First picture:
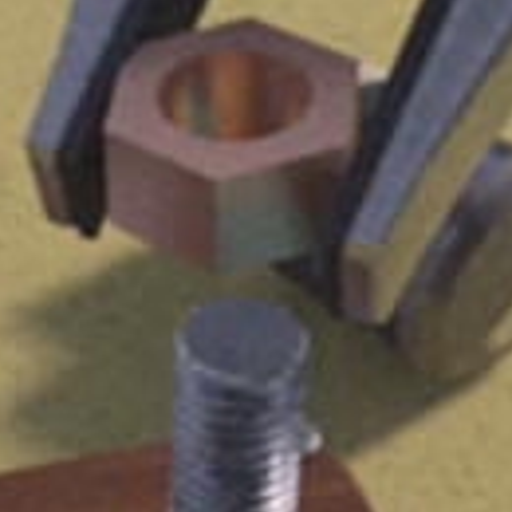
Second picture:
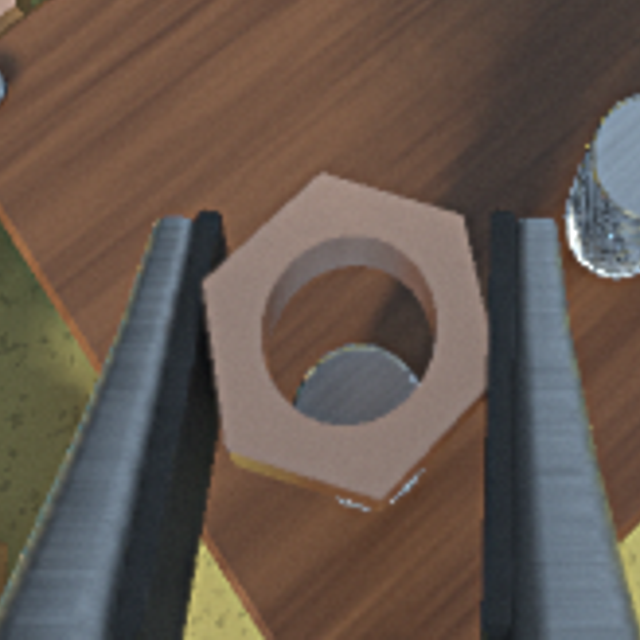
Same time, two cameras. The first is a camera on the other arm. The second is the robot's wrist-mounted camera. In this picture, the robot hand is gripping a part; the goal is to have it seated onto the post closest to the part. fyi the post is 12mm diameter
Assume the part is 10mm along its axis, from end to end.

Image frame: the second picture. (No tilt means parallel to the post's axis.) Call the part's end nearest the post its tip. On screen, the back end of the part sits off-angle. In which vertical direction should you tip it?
Down
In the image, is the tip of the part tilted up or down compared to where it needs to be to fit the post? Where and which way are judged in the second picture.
down
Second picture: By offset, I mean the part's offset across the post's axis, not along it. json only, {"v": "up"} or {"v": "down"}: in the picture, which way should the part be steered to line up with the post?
{"v": "down"}
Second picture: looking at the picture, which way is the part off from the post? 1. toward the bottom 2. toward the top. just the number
2
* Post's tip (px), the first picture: x=241, y=336
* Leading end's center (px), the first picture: x=234, y=193
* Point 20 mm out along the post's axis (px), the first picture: x=252, y=155
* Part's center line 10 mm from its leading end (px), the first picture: x=233, y=96
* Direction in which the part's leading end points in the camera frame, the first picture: [0.09, 0.72, 0.69]
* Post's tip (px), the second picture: x=357, y=418
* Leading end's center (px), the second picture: x=351, y=351
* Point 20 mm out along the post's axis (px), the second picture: x=345, y=397
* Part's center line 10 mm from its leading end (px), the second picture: x=349, y=328
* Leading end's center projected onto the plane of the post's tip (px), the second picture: x=361, y=376
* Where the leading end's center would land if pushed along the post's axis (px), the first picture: x=226, y=357
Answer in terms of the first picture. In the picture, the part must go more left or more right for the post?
More right
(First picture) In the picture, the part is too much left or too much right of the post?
Too much left
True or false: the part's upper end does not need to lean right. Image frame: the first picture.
false
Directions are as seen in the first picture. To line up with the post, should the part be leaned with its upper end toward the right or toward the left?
Its upper end should be leaned toward the right.
